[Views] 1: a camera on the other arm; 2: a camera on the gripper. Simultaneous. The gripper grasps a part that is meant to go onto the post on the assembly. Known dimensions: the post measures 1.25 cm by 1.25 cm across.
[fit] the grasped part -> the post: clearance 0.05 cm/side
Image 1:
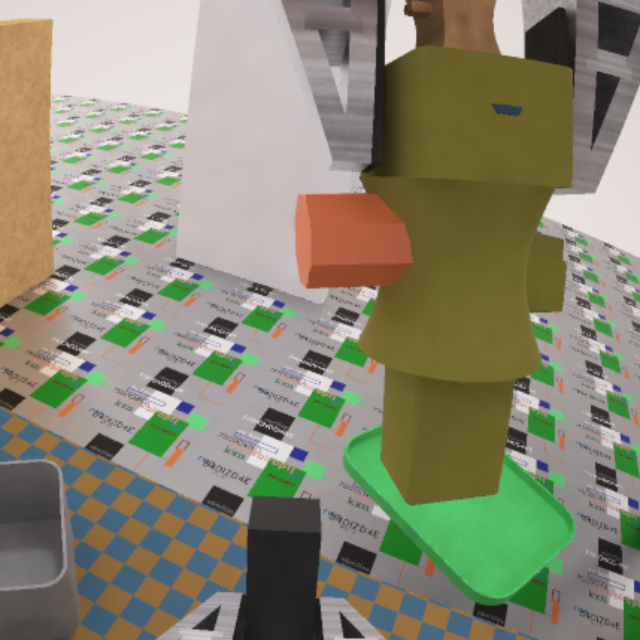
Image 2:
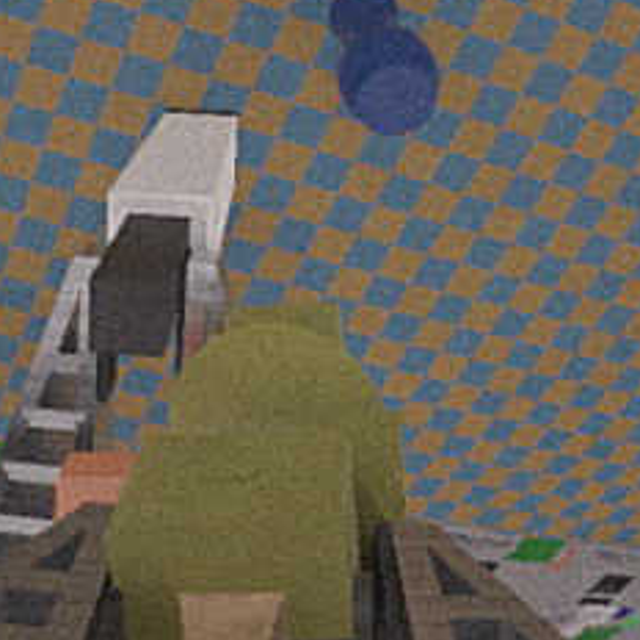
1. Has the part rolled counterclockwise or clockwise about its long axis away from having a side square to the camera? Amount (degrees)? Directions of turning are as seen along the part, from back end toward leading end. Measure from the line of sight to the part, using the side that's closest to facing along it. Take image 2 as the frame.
Counterclockwise, 13.8°
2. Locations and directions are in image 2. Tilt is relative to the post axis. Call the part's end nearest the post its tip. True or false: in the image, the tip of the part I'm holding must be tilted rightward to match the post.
False
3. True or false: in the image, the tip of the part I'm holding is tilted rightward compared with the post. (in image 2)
True
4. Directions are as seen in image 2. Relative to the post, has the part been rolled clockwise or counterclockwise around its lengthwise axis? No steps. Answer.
Counterclockwise
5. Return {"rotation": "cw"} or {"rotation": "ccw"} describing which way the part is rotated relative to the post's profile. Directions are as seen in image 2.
{"rotation": "ccw"}
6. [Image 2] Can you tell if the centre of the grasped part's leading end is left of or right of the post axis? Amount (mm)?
Right, 25.8 mm
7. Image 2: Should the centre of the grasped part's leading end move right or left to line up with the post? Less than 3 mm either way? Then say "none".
Left
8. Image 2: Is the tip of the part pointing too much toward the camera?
Yes
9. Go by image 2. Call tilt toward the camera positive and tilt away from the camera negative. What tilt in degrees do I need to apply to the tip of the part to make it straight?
-5.3°
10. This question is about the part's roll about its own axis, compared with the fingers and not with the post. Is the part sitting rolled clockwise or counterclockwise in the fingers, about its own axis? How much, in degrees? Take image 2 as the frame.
Counterclockwise, 9.3°
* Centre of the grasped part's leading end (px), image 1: (437, 476)
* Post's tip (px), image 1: (285, 513)
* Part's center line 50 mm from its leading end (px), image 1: (456, 174)
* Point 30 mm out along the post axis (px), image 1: (293, 345)
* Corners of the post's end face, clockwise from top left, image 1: (253, 495), (319, 498), (321, 532), (247, 529)
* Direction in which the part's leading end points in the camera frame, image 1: [0.03, 0.92, 0.39]
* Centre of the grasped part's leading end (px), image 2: (289, 353)
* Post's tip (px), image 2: (126, 319)
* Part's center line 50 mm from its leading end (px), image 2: (256, 556)
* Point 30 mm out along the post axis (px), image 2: (93, 396)
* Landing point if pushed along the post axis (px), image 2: (289, 333)
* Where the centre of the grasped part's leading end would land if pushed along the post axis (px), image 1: (430, 520)
